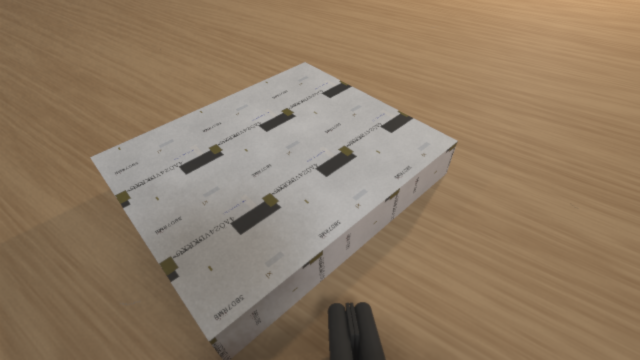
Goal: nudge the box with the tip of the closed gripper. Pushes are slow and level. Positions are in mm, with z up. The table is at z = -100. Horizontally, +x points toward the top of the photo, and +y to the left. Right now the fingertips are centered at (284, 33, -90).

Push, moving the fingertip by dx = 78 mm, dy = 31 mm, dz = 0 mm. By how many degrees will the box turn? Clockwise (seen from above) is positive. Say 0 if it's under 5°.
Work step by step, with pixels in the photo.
The push goes from (349, 322) to (286, 182).
In the photo, it goes mostly up.
The center of mass is at (277, 165). Projected to the push's height, it's at (278, 169).
The push's line passes through the center of mass.
Pushing up, through the center of mass, slides it with almost no turn.
Answer: 0
